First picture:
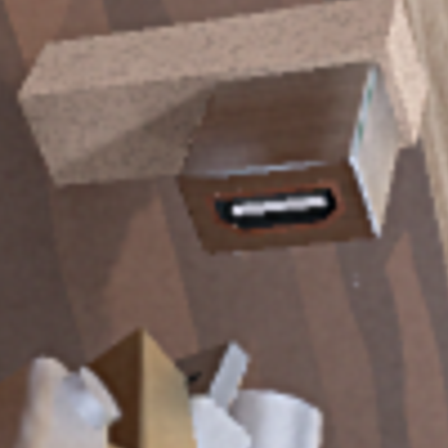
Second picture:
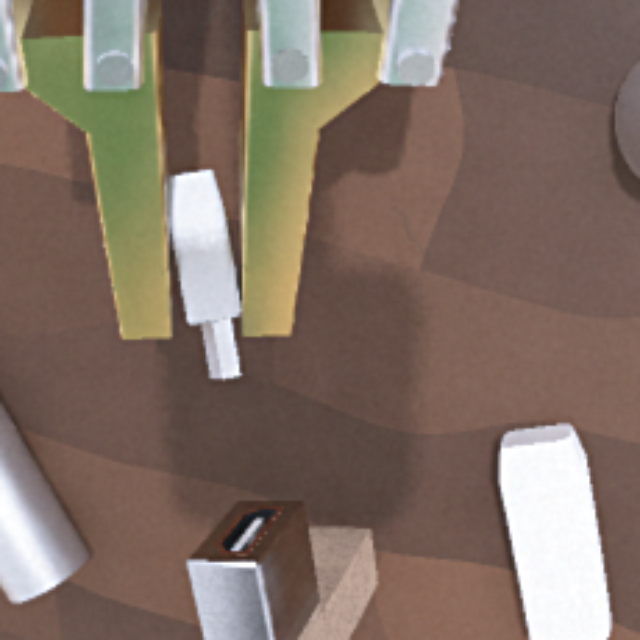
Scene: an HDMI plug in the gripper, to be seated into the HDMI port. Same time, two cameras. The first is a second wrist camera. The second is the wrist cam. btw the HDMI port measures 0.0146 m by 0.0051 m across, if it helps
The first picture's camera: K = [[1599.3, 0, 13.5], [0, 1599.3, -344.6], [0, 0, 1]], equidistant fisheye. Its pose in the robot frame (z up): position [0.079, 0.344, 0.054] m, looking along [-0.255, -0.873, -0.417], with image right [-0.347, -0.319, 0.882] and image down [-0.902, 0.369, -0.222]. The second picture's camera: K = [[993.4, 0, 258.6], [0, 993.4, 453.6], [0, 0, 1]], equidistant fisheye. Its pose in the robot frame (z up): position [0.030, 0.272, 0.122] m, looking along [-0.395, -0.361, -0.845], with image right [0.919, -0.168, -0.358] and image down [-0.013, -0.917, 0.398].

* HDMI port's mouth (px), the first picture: (277, 210)
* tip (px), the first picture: (199, 368)
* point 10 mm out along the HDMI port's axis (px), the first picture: (259, 267)
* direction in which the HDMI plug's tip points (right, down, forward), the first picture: [0.41, -0.44, 0.80]
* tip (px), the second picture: (226, 372)
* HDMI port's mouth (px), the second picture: (247, 529)
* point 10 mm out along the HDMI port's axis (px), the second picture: (236, 473)
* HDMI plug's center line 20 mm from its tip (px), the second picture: (203, 244)
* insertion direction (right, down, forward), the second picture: [0.17, 0.92, 0.36]
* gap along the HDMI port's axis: 26 mm
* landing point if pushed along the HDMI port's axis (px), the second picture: (254, 520)
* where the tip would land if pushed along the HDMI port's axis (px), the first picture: (250, 213)

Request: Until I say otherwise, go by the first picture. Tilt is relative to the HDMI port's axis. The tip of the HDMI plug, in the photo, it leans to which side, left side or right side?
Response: right

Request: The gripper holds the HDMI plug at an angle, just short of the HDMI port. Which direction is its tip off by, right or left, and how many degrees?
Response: Right, 5 degrees

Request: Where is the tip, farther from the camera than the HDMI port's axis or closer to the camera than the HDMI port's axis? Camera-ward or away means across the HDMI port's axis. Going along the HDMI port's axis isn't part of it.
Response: farther

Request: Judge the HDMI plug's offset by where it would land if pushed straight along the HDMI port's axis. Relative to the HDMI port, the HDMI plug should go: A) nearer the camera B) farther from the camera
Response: A

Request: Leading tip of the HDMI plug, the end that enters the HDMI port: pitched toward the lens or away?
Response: Toward the lens

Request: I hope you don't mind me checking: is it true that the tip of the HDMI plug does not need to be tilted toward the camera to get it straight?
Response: Yes

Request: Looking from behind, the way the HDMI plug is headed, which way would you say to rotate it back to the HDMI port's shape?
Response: Clockwise.

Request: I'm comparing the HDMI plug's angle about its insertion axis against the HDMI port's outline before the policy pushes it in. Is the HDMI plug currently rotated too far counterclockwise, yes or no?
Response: Yes.

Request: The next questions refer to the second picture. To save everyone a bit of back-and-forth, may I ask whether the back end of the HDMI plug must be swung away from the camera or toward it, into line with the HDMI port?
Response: Toward

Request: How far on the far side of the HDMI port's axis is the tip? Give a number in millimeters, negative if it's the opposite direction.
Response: 3
